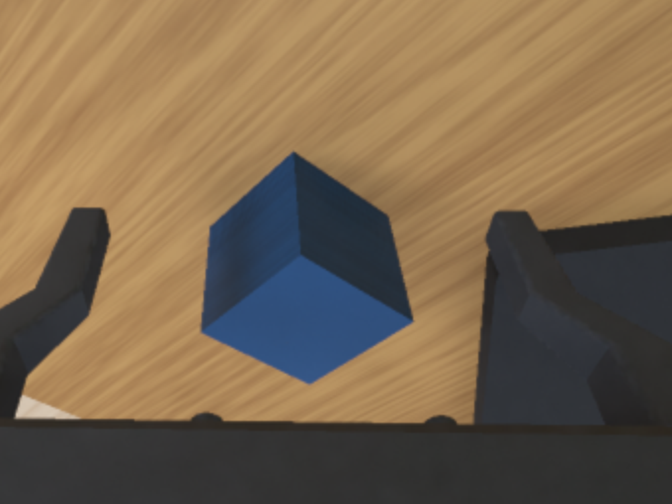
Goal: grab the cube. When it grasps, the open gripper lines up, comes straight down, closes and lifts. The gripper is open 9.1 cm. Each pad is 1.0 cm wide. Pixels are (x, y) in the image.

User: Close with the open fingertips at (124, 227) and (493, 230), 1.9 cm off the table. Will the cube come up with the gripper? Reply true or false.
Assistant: false
